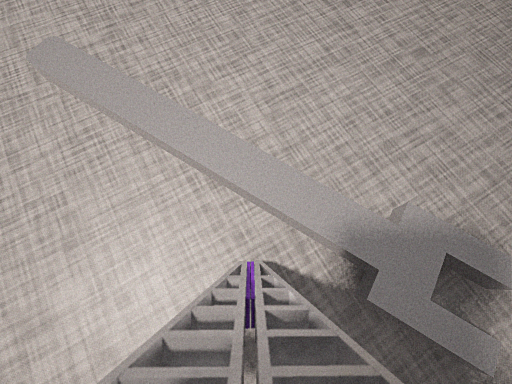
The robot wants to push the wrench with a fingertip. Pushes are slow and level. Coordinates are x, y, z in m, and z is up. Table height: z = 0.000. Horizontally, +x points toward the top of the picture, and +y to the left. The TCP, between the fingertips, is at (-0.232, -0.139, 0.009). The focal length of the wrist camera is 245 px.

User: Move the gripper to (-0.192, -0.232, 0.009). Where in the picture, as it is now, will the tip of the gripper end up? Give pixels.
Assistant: (422, 195)

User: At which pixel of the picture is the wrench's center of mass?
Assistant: (252, 174)

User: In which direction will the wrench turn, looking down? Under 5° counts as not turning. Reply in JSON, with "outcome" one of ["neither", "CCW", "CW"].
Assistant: {"outcome": "CCW"}
